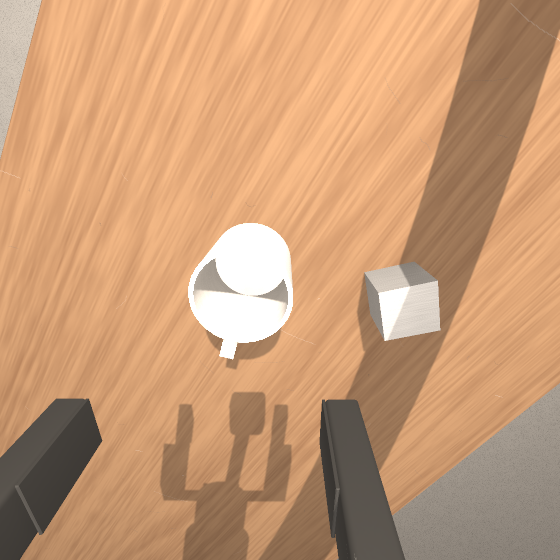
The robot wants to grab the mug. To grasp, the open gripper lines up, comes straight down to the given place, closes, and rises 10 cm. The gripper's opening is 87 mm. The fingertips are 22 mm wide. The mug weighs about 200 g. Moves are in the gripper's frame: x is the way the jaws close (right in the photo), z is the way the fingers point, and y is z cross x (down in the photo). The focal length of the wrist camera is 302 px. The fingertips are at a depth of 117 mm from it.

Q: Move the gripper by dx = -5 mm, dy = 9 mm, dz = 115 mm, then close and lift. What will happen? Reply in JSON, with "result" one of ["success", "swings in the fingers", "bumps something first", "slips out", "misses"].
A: {"result": "success"}

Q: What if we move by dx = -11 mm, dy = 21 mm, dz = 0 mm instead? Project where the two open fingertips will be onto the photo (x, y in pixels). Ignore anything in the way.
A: (83, 457) and (292, 459)

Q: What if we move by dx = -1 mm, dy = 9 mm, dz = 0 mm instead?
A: (98, 437) and (316, 438)
